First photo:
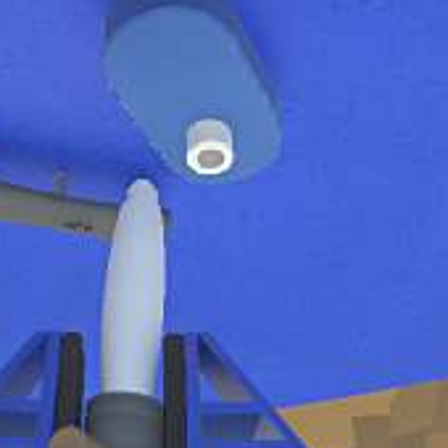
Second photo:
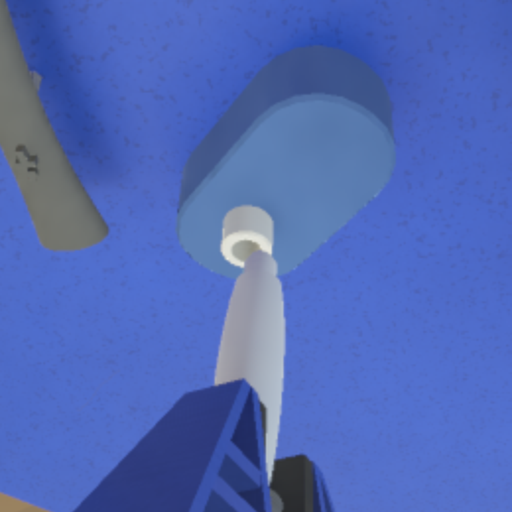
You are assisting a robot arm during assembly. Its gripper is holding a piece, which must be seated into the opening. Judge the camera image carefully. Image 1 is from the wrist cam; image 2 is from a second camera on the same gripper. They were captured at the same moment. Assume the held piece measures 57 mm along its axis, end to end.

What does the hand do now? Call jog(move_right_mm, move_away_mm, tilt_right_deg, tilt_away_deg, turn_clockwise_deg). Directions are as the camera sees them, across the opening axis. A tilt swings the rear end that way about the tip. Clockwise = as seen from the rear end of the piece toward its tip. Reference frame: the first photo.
jog(11.3, 9.2, 2, -1, 0)
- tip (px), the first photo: (142, 185)
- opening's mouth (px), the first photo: (210, 159)
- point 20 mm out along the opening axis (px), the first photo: (216, 245)
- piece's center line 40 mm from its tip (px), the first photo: (124, 427)
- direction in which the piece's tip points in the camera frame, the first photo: [0.04, -0.82, 0.57]
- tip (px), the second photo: (261, 258)
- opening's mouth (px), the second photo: (246, 251)
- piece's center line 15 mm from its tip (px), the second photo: (252, 342)
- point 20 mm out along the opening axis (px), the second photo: (241, 348)
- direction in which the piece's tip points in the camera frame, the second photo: [0.04, -0.79, 0.61]
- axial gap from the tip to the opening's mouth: 15.4 mm
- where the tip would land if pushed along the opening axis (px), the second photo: (264, 182)
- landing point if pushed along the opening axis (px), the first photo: (144, 121)

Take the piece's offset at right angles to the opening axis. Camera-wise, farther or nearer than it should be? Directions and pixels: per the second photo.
Nearer
